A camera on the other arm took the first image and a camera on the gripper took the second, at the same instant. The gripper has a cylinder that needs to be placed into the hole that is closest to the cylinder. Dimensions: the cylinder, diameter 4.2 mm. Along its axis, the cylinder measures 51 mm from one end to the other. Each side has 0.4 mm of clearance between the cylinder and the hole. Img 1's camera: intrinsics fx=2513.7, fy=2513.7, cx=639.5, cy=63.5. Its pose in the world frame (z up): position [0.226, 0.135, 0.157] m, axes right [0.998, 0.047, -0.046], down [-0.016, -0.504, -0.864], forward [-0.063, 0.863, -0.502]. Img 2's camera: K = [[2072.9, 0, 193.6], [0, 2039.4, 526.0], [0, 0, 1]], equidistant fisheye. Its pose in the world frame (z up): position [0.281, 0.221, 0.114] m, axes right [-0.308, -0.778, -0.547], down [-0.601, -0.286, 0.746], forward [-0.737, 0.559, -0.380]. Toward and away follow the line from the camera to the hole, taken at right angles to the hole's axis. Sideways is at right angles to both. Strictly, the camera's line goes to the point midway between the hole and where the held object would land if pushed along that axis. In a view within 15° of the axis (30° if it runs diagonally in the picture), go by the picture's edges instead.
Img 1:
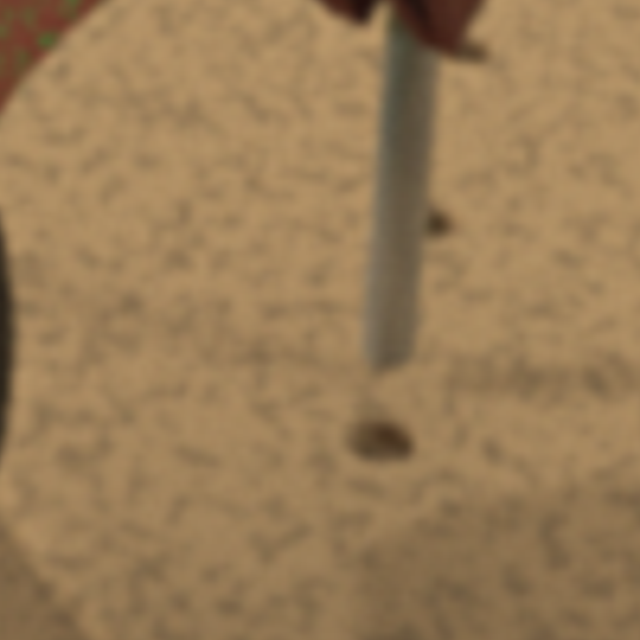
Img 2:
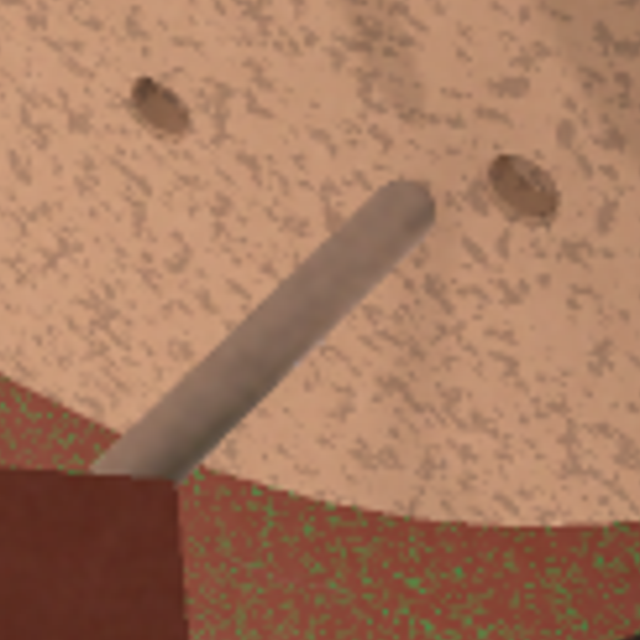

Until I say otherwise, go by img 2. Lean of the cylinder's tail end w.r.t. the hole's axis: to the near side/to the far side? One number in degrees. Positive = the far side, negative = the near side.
-2

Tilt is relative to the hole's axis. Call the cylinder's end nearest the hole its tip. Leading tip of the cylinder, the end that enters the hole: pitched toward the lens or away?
Away

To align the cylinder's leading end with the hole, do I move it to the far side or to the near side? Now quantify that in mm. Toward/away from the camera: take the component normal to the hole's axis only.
4 mm to the near side

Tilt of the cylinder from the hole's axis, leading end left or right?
right

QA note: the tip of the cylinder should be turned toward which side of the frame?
Left

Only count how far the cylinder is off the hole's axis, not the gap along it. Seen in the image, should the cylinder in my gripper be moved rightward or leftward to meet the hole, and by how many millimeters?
Rightward, 5 mm

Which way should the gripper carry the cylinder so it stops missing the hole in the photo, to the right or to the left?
It should carry it to the right.
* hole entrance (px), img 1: [383, 436]
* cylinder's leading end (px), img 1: [386, 365]
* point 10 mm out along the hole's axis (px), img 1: [383, 328]
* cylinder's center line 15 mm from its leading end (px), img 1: [400, 201]
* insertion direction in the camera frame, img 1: [-0.05, 0.86, 0.51]
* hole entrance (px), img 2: [519, 190]
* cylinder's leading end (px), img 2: [420, 194]
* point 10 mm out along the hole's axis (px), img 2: [437, 289]
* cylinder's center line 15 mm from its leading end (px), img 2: [282, 330]
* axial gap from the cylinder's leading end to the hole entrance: 2 mm
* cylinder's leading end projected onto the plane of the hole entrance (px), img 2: [435, 177]
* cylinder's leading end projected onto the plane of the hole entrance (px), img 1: [386, 384]

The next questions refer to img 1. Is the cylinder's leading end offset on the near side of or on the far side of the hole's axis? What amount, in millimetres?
6 mm to the far side

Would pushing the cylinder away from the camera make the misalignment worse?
Yes
